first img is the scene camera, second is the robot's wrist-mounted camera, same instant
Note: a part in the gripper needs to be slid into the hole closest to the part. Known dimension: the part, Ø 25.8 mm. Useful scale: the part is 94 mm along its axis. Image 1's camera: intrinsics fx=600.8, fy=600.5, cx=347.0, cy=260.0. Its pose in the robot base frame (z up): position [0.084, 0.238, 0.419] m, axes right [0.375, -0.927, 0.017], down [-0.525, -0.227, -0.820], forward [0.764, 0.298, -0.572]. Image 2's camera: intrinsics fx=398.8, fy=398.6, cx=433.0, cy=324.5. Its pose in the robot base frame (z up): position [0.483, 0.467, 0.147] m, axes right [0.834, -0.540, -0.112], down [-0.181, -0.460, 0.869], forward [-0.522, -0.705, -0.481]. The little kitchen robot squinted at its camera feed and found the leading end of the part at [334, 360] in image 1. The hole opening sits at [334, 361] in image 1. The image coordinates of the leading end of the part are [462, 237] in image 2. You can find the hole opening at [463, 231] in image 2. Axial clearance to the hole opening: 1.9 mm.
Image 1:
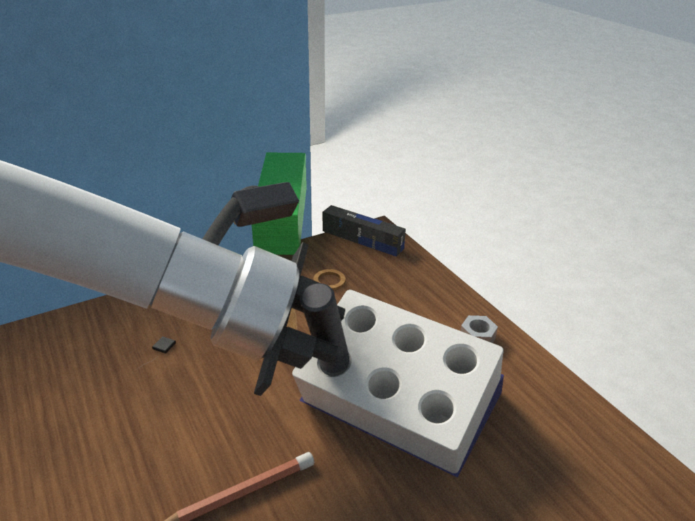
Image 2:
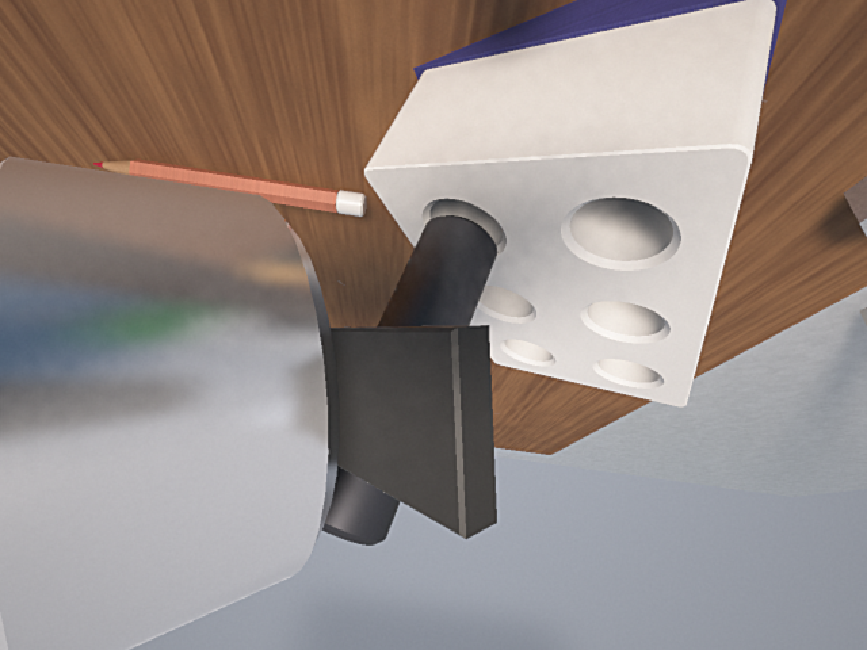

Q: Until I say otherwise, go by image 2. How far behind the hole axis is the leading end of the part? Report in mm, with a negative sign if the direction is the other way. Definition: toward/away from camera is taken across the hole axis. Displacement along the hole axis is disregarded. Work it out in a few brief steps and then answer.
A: Image 2: tip at [462, 237], hole at [463, 231]
Image 1: tip at [334, 360], hole at [334, 361]
Let g be the gap along the axis, d the offset away from image 2's camera, and s the offset to the right in image 2
s ≈ 0.7 mm
In image 2 it looks 2.0 mm out along the axis: 0.84 g + 0.55 d = 2.0
In image 1 it looks 0.4 mm out along the axis: 0.52 g - 0.84 d + 0.12 s = 0.4
Solving: g = 1.9 mm, d = 0.8 mm
Final answer: +0.8
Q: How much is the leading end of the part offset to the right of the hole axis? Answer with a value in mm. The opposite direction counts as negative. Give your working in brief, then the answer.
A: Tip at [462, 237], hole at [463, 231]
Gap along the axis ≈ 1.9 mm
Pushed straight in, it lands at [464, 233]
Its miss has a component of 1.9 px to the right
Scale that way ≈ 2.98 px/mm
Offset = 1.9 / 2.98 = 0.6 mm
Final answer: +0.6
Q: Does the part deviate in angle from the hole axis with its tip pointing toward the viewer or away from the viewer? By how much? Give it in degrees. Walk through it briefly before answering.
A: Tip at [462, 237]
50 mm back along its center line: [403, 372]
If it were straight, that would be at [401, 371]
The difference has a component of 0.0 px away from the viewer
At about 0.69 px/mm, that's 0.0 / 0.69 = 0.0 mm
Its tail end leans asin(0.0 / 50) = 0° that way
Final answer: 0°
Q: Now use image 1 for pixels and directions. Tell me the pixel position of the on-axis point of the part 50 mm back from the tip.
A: [325, 328]
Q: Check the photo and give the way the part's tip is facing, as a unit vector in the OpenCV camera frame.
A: [0.13, 0.64, 0.76]
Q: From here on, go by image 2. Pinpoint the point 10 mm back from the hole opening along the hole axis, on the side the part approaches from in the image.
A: [452, 255]
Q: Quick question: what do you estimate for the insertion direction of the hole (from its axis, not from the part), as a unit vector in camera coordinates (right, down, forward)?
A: [0.38, -0.86, 0.33]
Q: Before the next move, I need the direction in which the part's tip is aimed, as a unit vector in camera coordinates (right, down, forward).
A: [0.37, -0.87, 0.33]
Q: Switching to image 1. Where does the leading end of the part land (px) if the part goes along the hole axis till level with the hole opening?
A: [335, 361]
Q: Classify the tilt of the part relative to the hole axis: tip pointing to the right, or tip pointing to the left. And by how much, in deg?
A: Left, 1°
